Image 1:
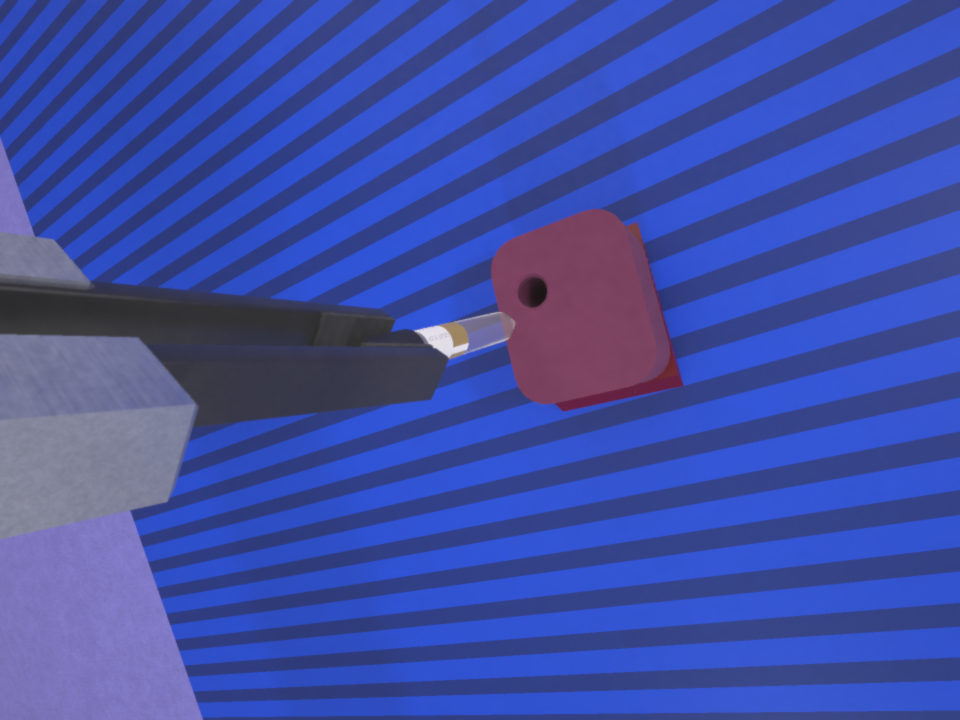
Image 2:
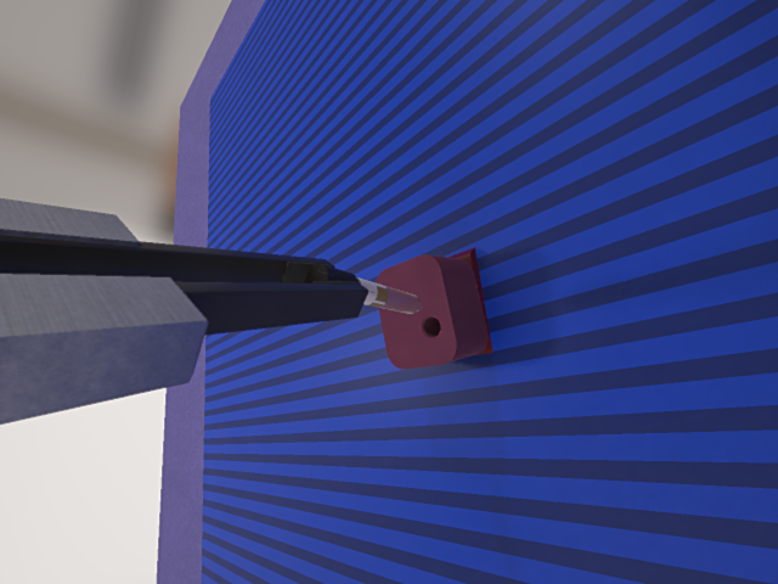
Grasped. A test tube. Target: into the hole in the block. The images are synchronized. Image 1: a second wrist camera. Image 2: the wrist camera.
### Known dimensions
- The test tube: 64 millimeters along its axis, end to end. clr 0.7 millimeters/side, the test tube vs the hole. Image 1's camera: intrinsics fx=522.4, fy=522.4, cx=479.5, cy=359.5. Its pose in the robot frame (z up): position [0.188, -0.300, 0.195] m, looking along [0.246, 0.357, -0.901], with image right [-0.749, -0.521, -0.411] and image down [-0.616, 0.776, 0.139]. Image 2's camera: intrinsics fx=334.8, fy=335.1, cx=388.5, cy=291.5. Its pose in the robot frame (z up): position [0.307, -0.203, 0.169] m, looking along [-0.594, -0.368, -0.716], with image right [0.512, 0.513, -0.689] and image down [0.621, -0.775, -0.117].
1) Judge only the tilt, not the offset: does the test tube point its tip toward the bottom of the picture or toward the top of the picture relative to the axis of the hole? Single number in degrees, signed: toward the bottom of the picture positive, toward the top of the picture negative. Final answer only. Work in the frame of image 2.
9

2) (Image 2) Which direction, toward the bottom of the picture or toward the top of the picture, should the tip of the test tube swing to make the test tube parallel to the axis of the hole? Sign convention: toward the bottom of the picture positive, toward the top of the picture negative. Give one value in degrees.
-9

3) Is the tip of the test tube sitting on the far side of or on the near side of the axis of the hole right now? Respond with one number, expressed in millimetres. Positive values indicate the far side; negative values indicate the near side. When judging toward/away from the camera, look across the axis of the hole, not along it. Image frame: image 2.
-3

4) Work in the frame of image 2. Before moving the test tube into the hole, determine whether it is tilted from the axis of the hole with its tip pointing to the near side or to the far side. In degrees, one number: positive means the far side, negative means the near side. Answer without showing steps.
7

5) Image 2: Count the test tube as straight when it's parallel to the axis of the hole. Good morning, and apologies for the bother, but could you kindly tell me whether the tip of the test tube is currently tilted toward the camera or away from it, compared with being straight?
Away

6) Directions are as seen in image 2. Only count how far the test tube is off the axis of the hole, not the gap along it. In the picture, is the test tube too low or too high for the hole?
It's too high in the picture.

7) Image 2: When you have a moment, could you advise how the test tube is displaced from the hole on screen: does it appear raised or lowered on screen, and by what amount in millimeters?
Raised, 10 mm
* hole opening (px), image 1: (531, 291)
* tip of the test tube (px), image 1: (512, 323)
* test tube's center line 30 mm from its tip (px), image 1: (457, 338)
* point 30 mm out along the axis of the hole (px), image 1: (491, 280)
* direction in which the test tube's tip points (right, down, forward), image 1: [0.52, -0.19, 0.83]
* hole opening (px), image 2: (431, 326)
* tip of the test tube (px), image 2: (420, 306)
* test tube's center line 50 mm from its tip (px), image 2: (346, 287)
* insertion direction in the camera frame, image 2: [0.67, -0.01, 0.74]
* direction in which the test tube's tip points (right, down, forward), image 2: [0.59, 0.17, 0.79]
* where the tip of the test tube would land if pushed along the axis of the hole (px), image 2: (434, 305)
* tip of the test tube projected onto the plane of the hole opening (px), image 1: (525, 325)
